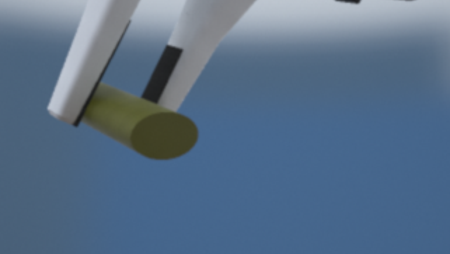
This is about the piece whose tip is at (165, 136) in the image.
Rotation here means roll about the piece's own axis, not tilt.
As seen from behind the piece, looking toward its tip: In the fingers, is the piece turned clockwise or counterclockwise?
clockwise
